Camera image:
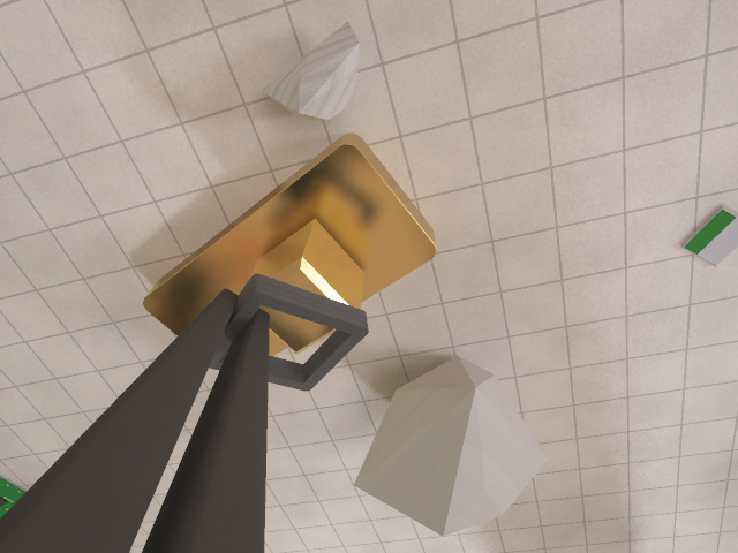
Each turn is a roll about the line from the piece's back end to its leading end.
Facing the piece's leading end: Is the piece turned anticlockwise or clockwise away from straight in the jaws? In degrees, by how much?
3° clockwise
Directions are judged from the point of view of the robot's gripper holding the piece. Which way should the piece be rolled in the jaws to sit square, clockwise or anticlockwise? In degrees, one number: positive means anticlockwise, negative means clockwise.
-3
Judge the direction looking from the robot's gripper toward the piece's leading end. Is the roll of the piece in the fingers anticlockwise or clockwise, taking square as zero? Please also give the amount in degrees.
3° anticlockwise
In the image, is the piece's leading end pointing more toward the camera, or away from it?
Away
